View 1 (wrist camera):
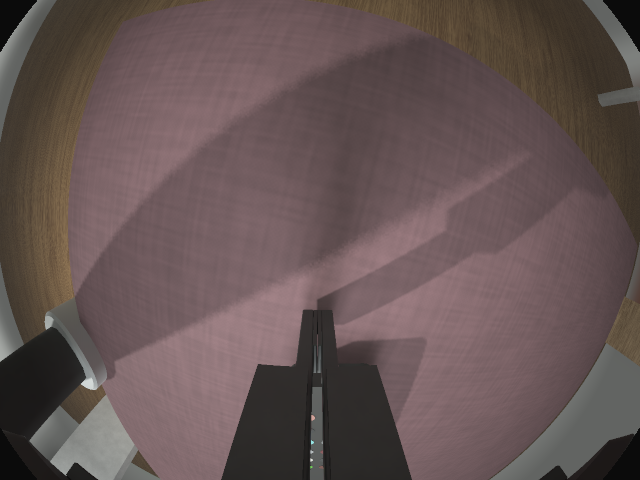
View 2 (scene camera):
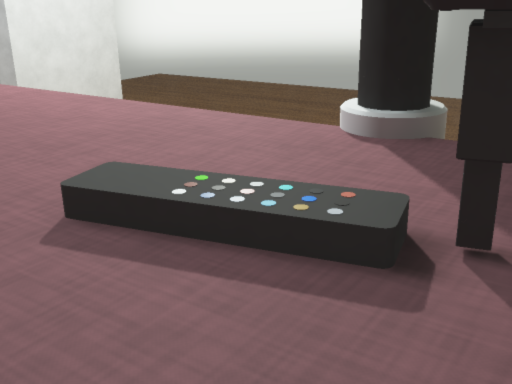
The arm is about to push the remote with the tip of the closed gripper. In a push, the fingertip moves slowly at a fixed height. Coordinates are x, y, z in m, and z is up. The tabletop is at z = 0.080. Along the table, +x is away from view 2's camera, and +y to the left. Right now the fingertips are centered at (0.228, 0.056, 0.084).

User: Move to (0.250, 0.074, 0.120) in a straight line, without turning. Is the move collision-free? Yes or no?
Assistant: Yes
